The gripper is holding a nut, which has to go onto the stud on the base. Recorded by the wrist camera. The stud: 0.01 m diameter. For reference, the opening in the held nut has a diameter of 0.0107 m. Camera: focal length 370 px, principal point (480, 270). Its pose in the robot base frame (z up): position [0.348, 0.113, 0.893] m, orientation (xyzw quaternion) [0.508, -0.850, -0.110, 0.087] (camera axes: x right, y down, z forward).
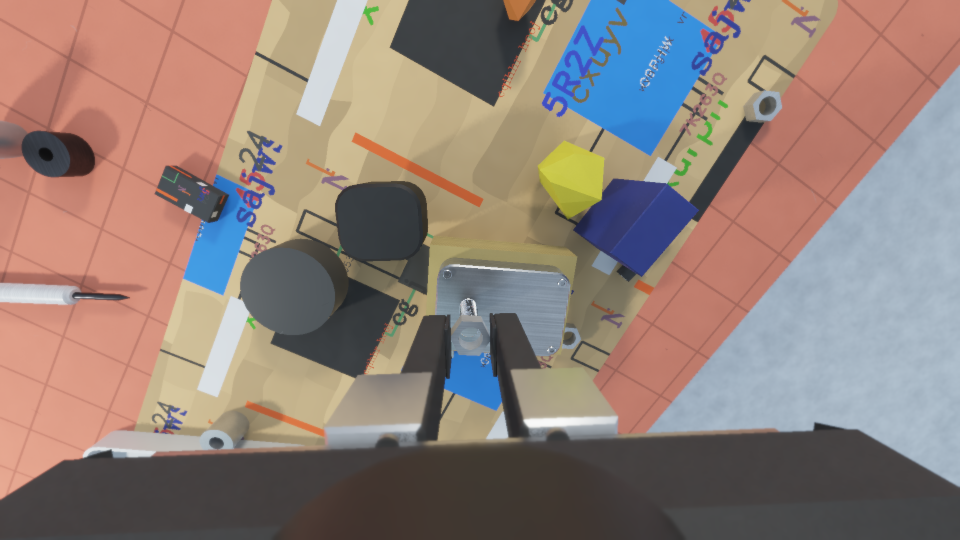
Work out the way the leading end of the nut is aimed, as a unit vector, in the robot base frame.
[-0.03, 0.07, -1.00]
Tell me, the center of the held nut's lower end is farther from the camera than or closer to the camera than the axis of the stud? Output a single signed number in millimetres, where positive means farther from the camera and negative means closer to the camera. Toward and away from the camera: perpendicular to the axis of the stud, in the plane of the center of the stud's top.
-2.4
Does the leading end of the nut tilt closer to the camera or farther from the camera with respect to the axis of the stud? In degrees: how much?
3.1° farther
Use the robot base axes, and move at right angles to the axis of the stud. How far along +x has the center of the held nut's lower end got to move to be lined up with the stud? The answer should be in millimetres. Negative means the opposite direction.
-2.0
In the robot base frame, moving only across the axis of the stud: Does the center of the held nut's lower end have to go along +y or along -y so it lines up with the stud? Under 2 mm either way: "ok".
ok
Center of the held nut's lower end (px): (469, 331)
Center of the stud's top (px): (468, 328)
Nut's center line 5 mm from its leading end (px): (470, 335)
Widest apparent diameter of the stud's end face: 20 px
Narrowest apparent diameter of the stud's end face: 18 px
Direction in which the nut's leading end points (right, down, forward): [-0.09, -0.22, 0.97]
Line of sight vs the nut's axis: 22.4°
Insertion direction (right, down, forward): [-0.04, -0.27, 0.96]
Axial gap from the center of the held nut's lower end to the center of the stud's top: 8.4 mm
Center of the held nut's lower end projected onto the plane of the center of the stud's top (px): (469, 323)
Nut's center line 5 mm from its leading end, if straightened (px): (469, 336)
